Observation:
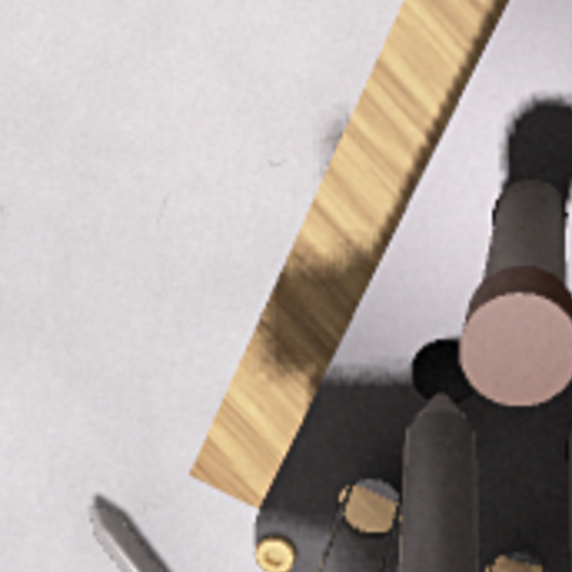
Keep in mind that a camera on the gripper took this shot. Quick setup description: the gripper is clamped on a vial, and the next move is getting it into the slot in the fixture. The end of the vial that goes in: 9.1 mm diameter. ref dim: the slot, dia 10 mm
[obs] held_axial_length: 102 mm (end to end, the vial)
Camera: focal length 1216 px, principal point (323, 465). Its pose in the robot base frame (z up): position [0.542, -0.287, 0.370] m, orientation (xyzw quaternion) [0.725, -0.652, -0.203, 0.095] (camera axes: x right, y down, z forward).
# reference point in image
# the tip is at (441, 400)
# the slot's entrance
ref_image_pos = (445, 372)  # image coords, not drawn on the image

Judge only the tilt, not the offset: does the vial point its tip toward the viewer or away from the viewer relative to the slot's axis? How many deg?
Toward, 14.7°
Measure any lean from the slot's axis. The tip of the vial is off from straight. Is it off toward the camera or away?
toward
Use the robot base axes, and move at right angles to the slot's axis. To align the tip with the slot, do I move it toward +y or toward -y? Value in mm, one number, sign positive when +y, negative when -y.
0.4
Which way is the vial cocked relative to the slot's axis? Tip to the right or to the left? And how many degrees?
Left, 7.2°
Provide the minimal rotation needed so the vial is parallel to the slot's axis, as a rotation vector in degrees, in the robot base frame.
[-6, 15, 0]
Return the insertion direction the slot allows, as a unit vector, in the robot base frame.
[0.00, 0.00, -1.00]
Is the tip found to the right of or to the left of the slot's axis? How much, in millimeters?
Right, 0.3 mm
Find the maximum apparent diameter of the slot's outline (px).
70 px
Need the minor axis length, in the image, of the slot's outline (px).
66 px
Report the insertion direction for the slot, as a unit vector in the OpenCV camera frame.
[0.17, -0.40, 0.90]
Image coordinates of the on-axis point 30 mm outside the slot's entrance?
(425, 455)
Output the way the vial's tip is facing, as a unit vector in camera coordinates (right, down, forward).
[0.09, -0.64, 0.77]
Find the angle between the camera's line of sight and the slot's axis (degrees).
19.9°
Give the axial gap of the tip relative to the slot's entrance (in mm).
11.5 mm
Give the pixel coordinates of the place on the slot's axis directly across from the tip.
(438, 401)
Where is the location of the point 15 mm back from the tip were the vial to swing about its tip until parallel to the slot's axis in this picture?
(431, 443)
